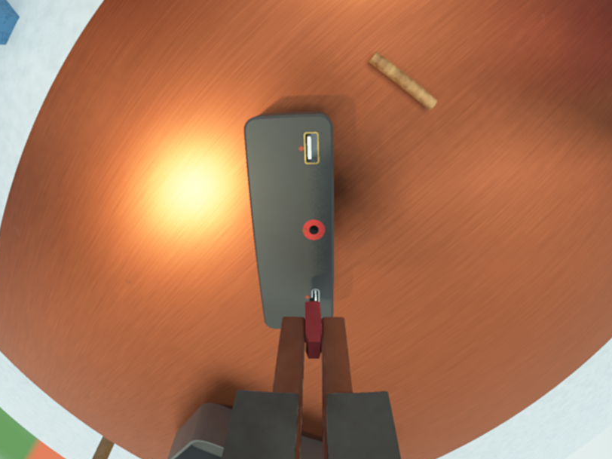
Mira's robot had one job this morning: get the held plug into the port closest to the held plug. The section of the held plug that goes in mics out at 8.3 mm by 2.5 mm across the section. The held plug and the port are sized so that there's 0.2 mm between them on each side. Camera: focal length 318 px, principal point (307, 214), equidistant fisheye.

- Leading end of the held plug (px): (312, 303)
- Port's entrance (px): (315, 296)
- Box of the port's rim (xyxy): [312, 289, 318, 303]
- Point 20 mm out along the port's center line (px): (315, 322)
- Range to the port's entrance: 16.3 cm
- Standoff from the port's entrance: 8.6 mm
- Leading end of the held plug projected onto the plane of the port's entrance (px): (312, 293)
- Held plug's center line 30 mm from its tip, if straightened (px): (311, 348)
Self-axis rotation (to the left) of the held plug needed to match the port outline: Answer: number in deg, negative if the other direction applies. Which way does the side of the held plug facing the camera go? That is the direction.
2
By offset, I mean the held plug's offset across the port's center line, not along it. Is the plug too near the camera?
Yes
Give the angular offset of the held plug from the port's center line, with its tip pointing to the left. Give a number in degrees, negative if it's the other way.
2
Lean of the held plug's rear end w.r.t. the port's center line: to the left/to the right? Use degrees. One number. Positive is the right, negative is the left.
2
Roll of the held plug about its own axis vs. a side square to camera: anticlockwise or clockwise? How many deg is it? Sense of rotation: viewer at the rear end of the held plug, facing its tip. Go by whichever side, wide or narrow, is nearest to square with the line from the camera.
Clockwise, 2°
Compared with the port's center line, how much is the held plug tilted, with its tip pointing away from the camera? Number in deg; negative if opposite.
-1
